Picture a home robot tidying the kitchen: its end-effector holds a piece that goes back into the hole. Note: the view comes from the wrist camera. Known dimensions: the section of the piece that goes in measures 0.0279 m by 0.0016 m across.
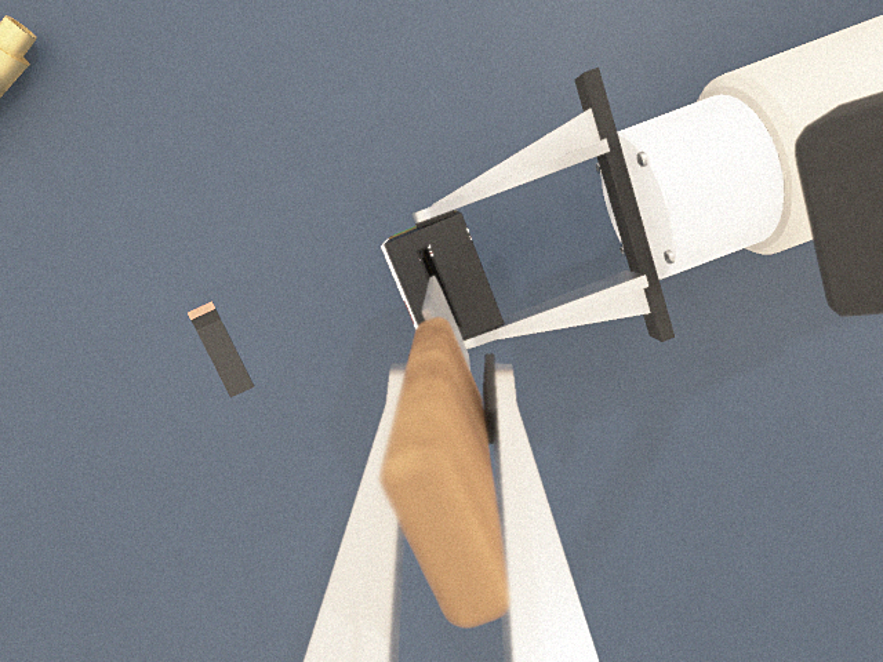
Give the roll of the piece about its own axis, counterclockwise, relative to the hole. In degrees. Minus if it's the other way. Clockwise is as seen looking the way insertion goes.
1

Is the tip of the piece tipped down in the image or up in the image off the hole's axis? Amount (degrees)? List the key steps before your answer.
Tip at (449, 311)
50 mm back along its center line: (449, 353)
If it were straight, that would be at (457, 350)
The difference has a component of 2.9 px down in the image
At about 3.93 px/mm, that's 2.9 / 3.93 = 0.7 mm
Its tail end leans asin(0.7 / 50) = 1° that way, so its tip points up in the image
Answer: up, 1°

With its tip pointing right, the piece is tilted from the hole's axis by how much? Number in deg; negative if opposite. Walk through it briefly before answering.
Tip at (449, 311)
50 mm back along its center line: (449, 353)
If it were straight, that would be at (457, 350)
The difference has a component of 7.9 px left
At about 4.06 px/mm, that's 7.9 / 4.06 = 1.9 mm
Its tail end leans asin(1.9 / 50) = 2° that way, so its tip points right
Answer: 2

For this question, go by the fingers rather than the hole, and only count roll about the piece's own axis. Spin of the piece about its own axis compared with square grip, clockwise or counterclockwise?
counterclockwise

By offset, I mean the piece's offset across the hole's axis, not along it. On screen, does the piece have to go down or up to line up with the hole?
Up

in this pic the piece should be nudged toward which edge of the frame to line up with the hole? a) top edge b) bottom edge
a

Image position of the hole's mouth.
(439, 290)

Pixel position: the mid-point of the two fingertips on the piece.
(451, 370)

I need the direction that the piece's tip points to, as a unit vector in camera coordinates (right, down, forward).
[0.02, -0.23, 0.97]

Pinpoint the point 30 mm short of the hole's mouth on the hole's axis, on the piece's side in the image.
(441, 305)

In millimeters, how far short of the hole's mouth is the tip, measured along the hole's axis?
Unclear when looking along the axis: probably 0 to 18 mm. A look from the side would help.

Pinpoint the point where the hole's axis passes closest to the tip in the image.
(440, 295)

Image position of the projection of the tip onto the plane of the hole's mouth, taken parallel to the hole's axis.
(448, 305)
